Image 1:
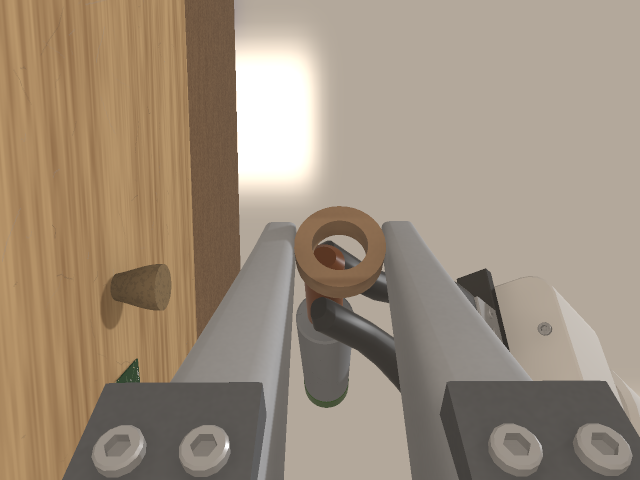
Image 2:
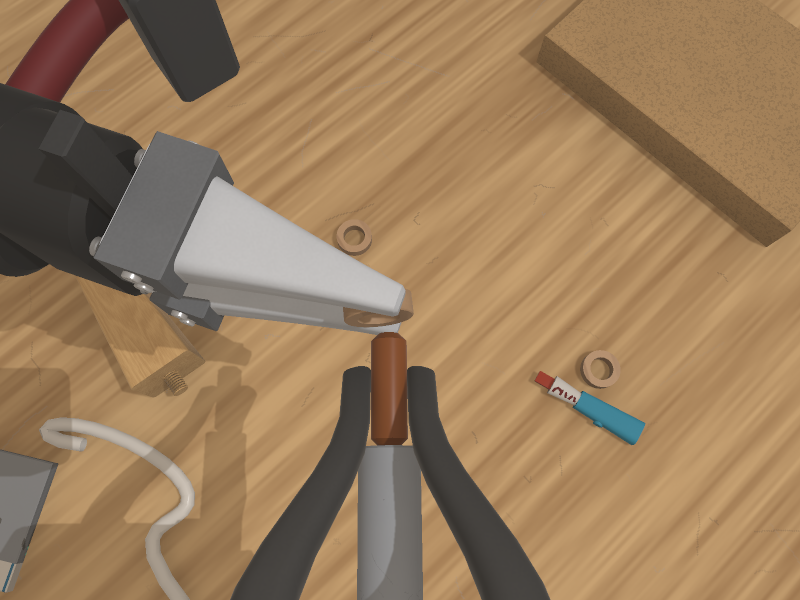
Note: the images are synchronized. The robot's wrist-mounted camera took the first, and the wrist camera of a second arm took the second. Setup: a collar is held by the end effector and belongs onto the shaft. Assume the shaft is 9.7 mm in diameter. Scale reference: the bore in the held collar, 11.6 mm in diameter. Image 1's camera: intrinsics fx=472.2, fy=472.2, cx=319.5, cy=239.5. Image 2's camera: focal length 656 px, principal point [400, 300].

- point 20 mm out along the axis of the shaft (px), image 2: [388, 264]
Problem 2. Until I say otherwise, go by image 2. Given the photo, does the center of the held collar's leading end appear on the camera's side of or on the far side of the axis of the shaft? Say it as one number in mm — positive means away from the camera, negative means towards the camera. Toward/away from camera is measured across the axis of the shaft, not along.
-3
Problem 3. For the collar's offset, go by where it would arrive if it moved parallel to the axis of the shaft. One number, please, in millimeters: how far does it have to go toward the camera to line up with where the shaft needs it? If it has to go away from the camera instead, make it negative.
-3 mm
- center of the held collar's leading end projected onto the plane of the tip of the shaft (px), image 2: [379, 331]
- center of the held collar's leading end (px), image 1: [339, 258]
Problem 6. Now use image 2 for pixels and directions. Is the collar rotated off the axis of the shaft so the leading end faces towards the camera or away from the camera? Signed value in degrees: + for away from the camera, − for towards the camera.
-0.2
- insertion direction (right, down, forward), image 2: [0.01, 0.96, -0.27]
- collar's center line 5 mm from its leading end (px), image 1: [339, 247]
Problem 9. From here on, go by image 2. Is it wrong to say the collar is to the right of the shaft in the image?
Yes
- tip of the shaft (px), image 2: [388, 334]
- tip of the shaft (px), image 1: [323, 257]
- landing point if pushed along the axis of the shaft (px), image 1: [339, 266]
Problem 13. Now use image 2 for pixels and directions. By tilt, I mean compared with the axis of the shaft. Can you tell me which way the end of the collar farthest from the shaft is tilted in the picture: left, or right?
Left
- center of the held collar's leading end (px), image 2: [379, 318]
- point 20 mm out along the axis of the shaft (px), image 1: [322, 200]
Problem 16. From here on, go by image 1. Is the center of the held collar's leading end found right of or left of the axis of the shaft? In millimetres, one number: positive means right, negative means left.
+3
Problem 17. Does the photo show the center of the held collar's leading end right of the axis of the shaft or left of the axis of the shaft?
right
